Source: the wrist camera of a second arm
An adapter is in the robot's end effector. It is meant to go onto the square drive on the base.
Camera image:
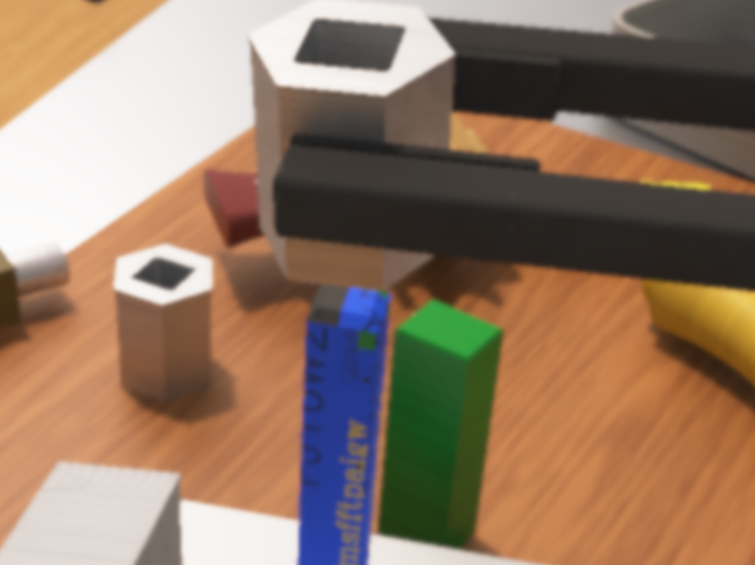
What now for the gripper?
Tilt the adapter's top 3 degrees right and 4 degrees away from the camera, pivoting on its bottom. Shift the adapter 0.026 m away from the camera. Then push it straight on.
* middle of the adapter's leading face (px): (351, 238)
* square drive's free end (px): (349, 297)
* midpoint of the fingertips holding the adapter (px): (314, 115)
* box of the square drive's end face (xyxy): [313, 277, 385, 318]
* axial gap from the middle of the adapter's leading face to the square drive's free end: 0.028 m
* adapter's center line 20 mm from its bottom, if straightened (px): (359, 113)
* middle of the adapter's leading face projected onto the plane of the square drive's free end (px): (342, 389)
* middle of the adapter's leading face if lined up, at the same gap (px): (358, 152)
